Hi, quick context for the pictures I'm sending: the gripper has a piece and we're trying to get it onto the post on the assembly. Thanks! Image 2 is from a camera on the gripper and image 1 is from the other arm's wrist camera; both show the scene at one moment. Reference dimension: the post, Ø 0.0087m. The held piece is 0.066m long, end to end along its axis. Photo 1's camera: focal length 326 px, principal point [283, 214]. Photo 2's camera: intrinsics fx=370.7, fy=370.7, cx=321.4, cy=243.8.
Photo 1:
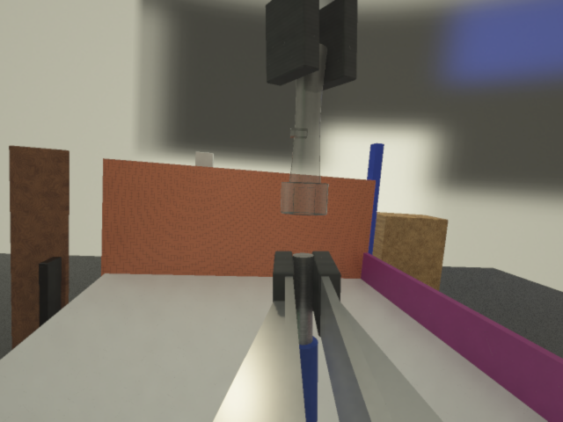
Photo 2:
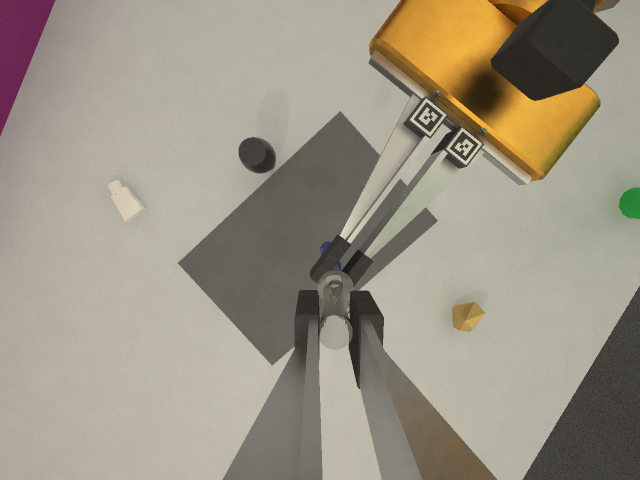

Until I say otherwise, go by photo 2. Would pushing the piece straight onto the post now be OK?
No. Tilt the piece's tail end 3 degrees right, pivoting on its leading end. Then slide it straight on.
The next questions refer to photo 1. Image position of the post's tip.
[303, 255]
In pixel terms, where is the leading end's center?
[303, 213]
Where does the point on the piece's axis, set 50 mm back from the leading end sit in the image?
[309, 89]
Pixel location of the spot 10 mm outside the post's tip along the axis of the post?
[303, 231]
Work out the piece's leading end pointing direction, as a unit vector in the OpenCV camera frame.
[-0.04, 1.00, 0.07]
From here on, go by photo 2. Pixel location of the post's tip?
[333, 280]
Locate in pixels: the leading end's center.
[335, 287]
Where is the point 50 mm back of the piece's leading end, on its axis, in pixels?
[335, 318]
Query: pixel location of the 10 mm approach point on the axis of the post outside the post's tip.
[334, 284]
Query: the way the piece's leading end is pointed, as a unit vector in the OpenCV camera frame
[0.04, -0.13, 0.99]
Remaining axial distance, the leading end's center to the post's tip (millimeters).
17.5 mm
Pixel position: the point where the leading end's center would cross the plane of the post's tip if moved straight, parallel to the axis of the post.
[333, 280]
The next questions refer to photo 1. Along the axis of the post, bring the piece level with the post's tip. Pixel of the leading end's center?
[303, 255]
